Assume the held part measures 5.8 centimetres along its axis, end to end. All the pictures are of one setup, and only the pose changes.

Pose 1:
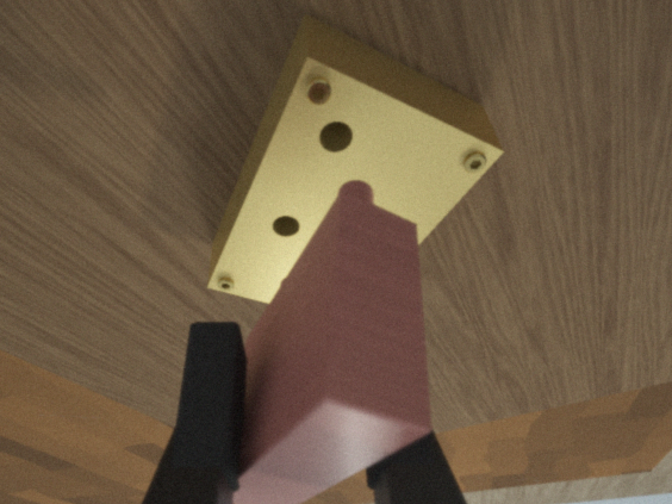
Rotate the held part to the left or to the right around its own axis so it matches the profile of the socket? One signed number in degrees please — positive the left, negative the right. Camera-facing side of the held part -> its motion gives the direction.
0
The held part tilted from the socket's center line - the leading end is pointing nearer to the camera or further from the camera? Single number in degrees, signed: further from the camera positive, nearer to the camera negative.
3
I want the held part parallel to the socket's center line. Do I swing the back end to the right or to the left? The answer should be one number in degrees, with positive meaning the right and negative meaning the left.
7
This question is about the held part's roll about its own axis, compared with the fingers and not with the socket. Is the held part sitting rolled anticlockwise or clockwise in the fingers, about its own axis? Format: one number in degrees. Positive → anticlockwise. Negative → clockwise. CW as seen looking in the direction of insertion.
-25

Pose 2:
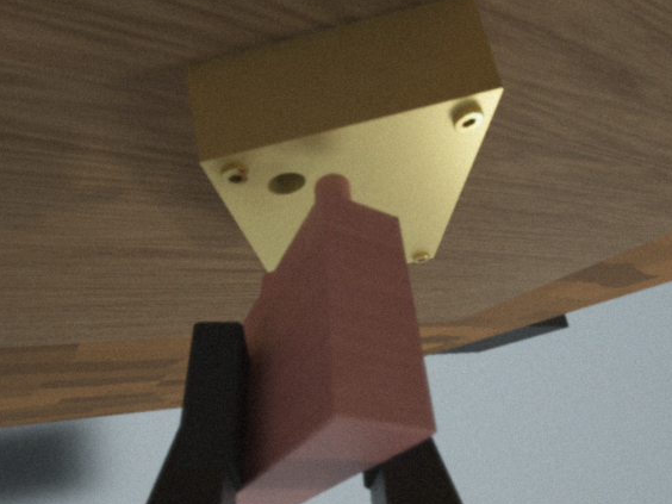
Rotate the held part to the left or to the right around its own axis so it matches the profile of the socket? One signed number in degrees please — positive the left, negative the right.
34
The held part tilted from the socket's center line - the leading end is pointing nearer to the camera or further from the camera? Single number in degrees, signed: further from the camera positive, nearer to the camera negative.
21
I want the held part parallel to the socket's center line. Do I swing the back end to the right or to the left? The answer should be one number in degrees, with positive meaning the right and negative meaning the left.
7
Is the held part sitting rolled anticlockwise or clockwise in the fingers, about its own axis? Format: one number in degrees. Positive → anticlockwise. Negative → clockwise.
-24

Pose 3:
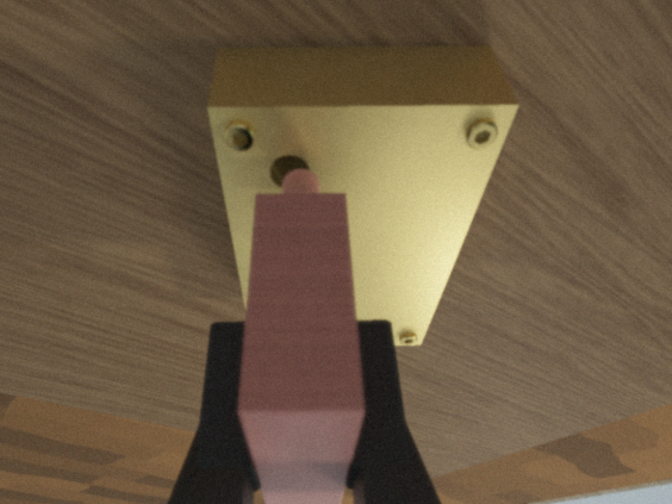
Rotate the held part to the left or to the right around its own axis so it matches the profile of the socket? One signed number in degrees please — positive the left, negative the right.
0
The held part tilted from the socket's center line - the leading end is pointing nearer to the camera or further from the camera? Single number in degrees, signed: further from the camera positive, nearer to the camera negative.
1
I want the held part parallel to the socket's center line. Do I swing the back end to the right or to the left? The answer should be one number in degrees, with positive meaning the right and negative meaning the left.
1
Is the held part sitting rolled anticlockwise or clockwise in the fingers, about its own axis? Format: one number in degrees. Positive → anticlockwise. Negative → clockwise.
0

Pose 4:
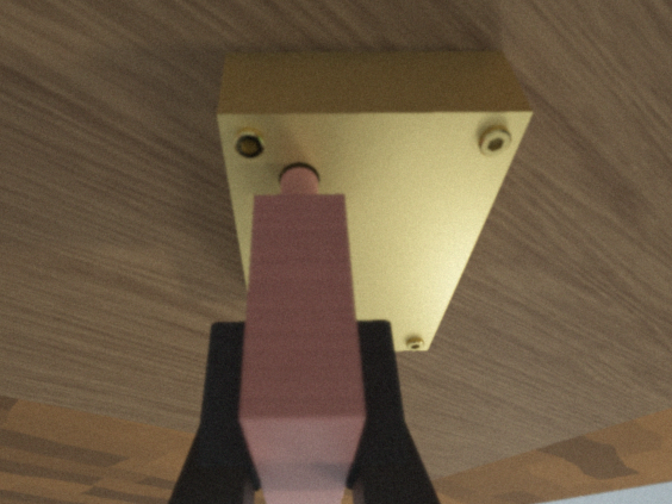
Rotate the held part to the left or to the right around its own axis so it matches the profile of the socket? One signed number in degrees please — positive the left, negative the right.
0
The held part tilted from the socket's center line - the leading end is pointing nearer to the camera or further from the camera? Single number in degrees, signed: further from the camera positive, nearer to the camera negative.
0
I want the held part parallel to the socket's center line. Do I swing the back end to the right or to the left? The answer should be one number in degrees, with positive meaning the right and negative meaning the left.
0
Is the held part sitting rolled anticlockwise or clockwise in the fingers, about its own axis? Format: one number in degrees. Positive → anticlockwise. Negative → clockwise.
0

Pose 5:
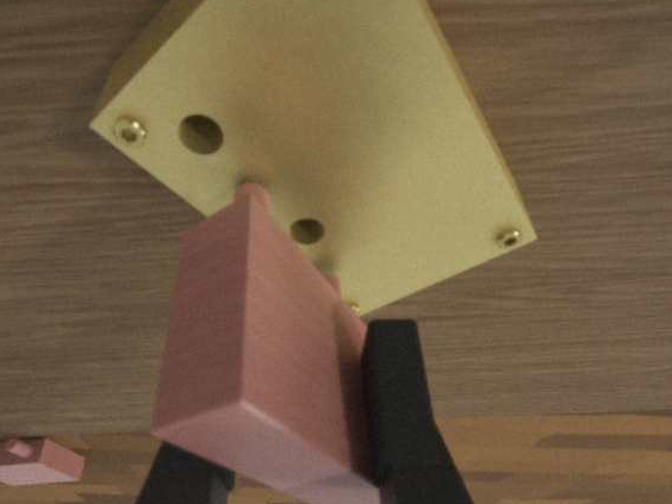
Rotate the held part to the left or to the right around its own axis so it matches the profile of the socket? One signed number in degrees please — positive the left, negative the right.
7
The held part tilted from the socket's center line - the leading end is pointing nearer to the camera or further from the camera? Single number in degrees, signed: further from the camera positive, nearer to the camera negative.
4
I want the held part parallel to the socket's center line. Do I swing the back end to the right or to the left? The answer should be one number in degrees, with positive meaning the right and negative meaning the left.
-1
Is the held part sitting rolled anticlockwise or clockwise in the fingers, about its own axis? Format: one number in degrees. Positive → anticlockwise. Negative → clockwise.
31

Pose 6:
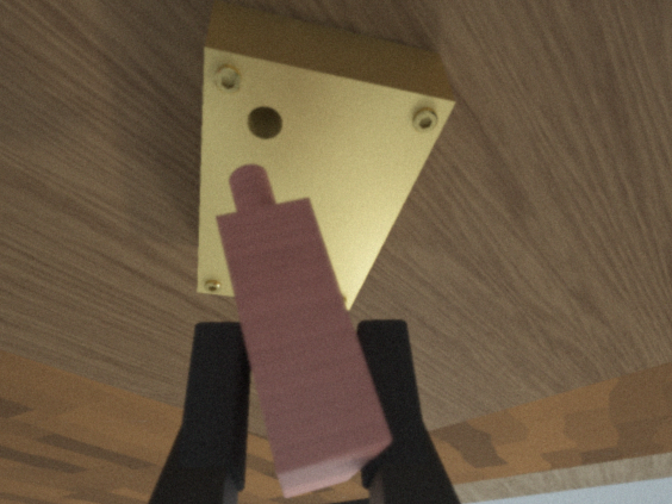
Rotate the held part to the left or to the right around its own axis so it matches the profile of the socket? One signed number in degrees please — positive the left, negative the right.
-12
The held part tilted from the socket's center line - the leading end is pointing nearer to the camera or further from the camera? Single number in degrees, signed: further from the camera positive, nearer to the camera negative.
-7
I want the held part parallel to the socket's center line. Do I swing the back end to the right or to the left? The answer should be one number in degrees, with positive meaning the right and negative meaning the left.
-16
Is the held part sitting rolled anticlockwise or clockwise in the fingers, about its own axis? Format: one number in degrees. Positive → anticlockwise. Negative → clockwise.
-1

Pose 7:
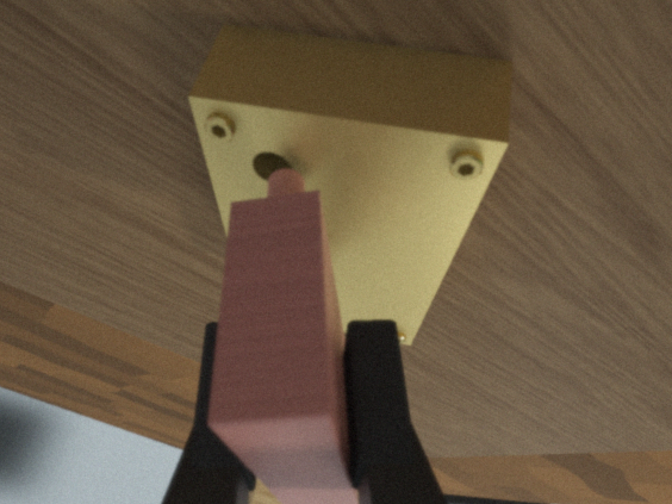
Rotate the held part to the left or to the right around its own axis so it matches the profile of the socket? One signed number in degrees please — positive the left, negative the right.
-9
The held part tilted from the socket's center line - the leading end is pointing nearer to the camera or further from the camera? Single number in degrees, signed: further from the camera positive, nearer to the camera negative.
10
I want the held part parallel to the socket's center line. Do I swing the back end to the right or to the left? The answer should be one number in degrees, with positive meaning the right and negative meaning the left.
-12
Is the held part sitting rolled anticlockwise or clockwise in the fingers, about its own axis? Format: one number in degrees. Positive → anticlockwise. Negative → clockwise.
9
